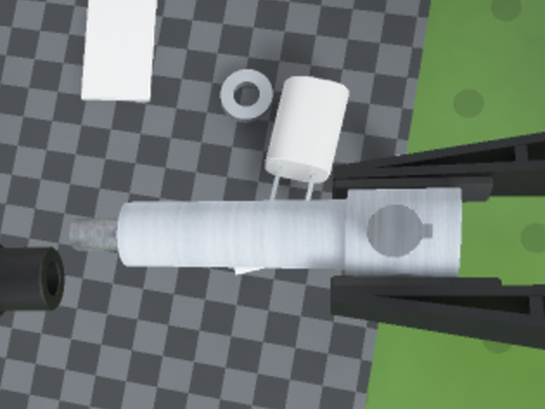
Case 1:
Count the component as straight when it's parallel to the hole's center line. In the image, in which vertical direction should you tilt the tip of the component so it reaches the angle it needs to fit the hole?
Down

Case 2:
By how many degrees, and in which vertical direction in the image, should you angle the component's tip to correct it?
2° down

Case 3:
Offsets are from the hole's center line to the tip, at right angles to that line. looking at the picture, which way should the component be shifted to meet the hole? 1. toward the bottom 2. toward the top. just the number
1

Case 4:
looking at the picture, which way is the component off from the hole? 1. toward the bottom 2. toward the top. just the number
2

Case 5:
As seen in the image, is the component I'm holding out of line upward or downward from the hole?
upward
